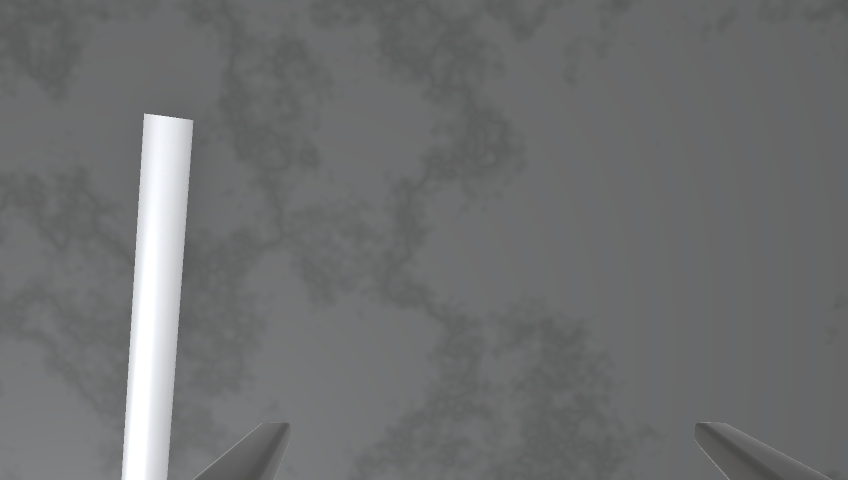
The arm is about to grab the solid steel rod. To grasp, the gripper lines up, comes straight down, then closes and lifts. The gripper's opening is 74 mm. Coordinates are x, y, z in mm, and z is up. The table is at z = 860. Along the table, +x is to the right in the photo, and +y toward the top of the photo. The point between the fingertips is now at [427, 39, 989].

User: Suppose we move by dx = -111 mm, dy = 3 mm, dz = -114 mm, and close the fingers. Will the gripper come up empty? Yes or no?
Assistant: Yes

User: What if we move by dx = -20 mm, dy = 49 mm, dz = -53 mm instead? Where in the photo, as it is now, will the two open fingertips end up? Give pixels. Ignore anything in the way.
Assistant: [253, 160] and [536, 162]

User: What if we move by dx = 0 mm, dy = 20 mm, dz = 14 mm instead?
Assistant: [266, 350] and [746, 351]

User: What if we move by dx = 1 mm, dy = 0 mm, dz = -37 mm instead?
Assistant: [328, 361] and [628, 361]

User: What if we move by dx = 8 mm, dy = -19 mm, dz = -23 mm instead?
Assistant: [350, 462] and [677, 462]

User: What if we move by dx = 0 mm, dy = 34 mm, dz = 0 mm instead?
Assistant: [284, 246] and [707, 248]
